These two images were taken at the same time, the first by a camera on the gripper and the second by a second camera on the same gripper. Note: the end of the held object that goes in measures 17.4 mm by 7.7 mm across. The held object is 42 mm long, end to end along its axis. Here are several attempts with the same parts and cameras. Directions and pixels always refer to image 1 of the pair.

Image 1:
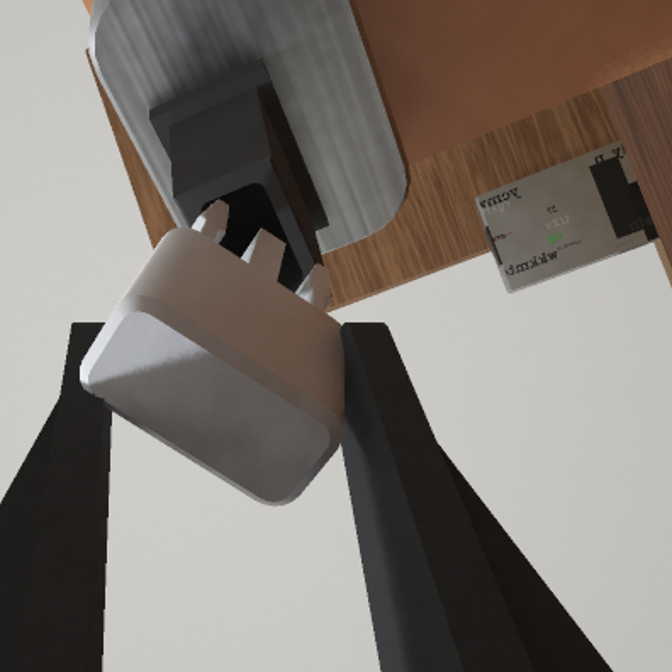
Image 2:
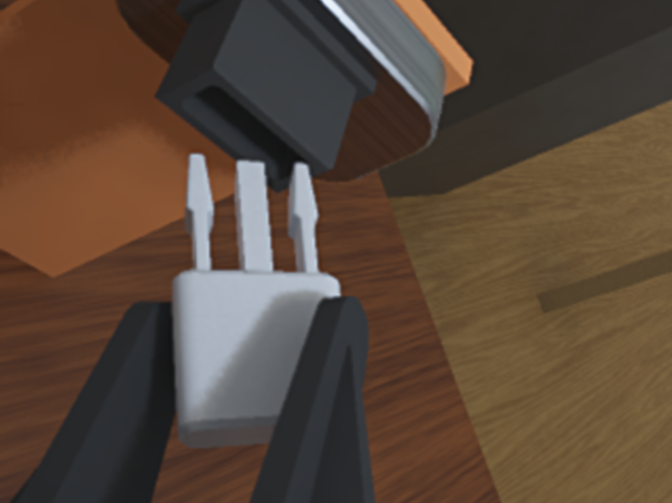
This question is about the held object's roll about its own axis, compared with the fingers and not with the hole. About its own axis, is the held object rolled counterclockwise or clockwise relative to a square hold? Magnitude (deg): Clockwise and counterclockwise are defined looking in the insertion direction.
Clockwise, 31°
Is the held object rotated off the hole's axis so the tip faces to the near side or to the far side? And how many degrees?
Far side, 18°
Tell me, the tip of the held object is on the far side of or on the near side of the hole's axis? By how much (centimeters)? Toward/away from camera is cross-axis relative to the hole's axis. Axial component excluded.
Near side, 0.24 cm
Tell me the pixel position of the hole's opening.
(256, 250)
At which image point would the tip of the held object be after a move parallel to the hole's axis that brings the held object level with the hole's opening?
(251, 235)
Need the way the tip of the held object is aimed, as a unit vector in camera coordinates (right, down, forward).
[0.19, -0.42, 0.89]

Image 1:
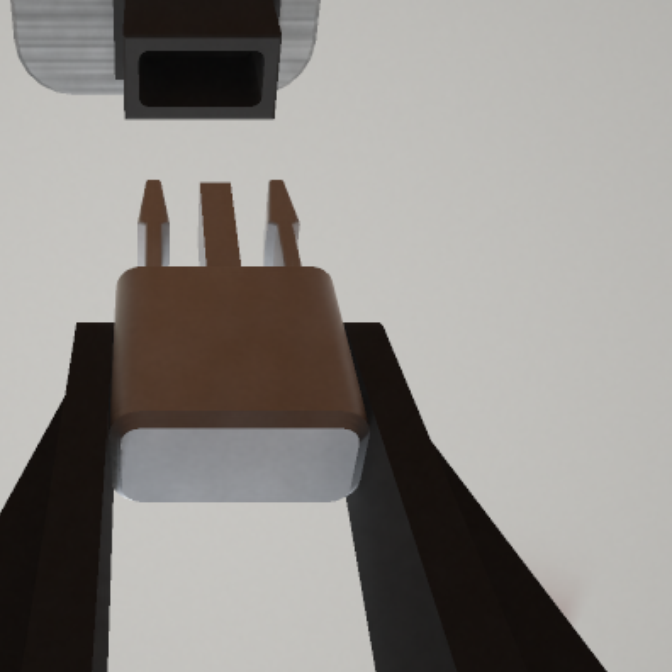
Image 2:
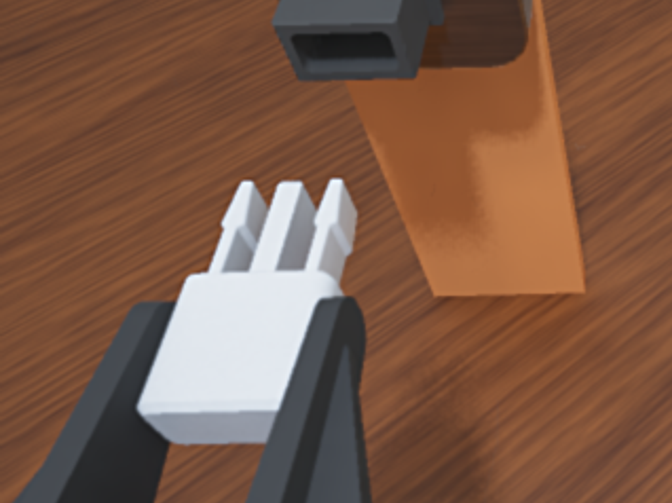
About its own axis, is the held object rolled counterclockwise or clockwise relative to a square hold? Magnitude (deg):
0°
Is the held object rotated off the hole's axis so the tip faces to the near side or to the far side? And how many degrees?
0°
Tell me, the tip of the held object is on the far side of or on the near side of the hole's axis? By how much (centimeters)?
0.00 cm
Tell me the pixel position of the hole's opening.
(201, 79)
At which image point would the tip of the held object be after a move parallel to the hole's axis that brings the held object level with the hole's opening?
(201, 79)
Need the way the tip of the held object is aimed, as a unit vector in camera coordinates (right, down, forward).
[0.00, -0.66, 0.75]

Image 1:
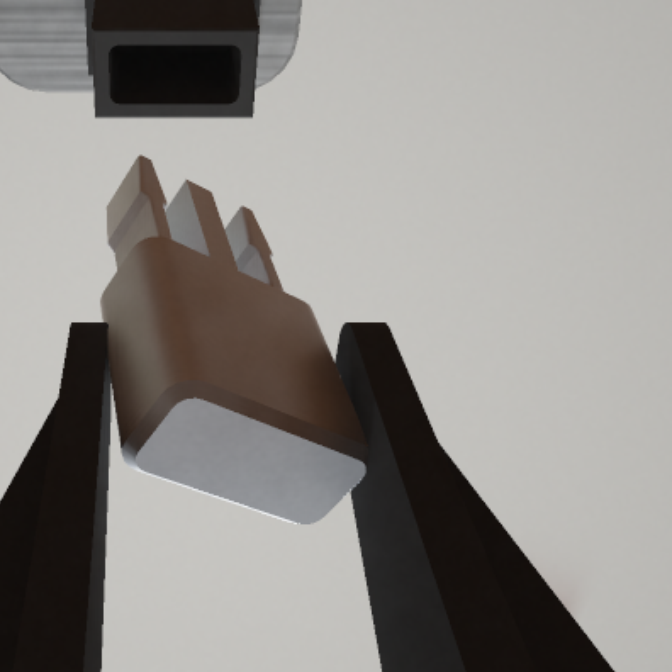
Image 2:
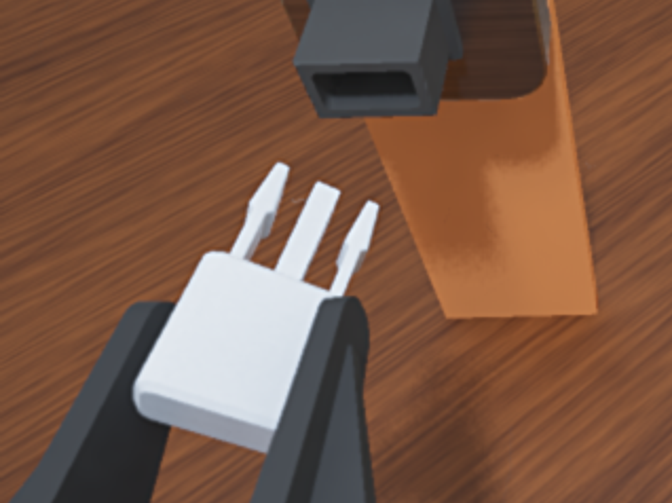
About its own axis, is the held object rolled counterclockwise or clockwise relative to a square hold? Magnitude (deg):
Clockwise, 31°
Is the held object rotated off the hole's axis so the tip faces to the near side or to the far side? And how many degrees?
Near side, 1°
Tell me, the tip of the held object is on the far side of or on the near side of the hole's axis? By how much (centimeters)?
Far side, 0.33 cm
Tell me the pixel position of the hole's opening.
(174, 75)
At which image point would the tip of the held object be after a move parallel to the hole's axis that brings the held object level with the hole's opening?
(175, 98)
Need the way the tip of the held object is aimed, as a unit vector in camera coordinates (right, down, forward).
[-0.12, -0.66, 0.74]

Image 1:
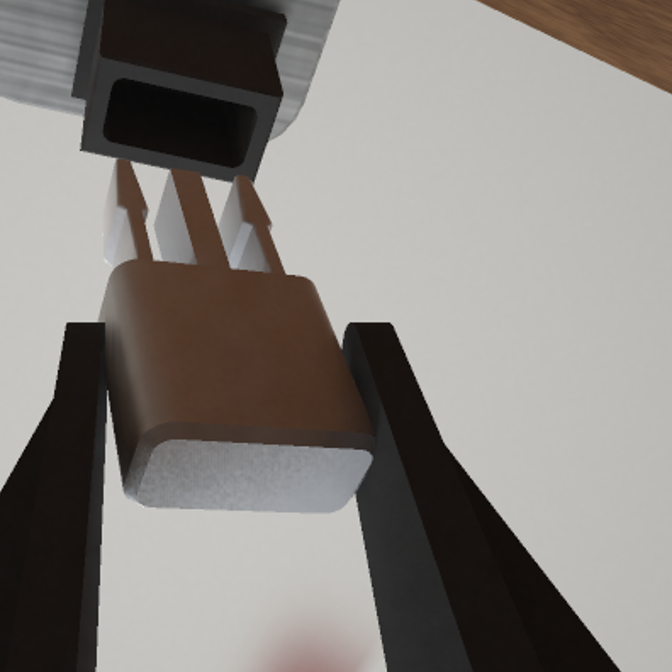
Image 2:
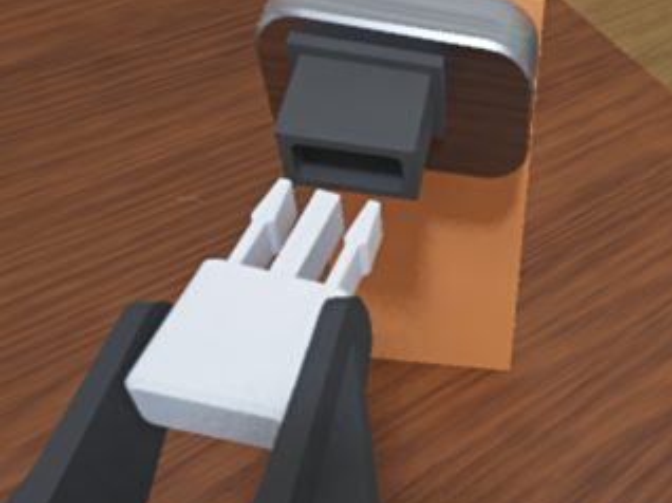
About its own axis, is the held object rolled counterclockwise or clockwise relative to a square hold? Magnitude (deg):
Clockwise, 14°
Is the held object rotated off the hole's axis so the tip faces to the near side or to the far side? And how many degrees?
Near side, 6°
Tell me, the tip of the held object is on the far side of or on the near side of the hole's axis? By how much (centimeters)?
Far side, 0.30 cm
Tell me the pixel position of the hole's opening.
(179, 124)
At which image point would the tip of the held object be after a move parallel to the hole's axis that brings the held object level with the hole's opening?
(173, 147)
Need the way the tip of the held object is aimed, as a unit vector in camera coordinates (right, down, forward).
[-0.14, -0.72, 0.68]

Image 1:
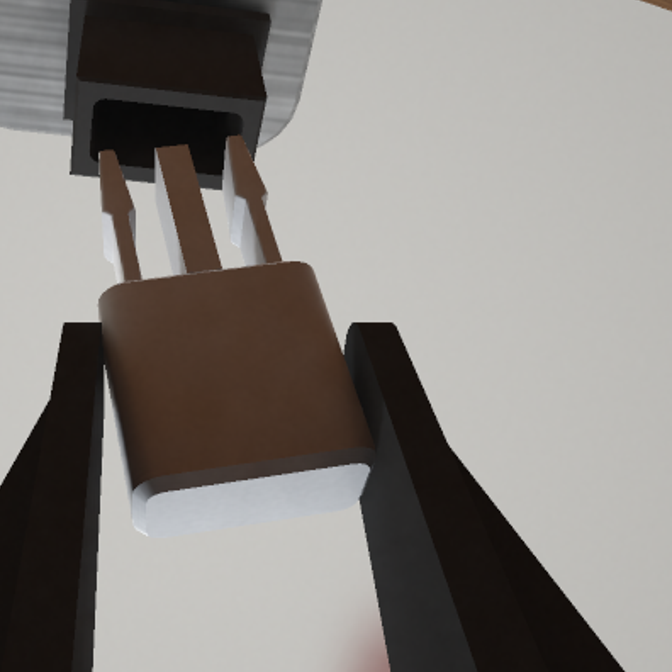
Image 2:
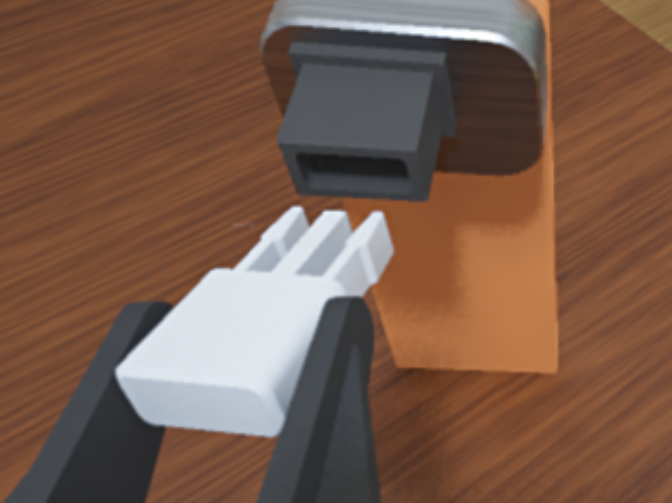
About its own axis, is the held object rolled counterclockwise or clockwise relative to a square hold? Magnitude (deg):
0°
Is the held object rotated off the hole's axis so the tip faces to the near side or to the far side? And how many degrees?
Near side, 15°
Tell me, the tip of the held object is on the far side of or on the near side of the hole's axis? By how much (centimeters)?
Near side, 0.17 cm
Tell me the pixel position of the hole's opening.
(165, 138)
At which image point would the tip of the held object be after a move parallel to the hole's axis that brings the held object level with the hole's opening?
(168, 124)
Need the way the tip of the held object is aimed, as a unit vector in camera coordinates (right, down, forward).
[-0.17, -0.82, 0.54]
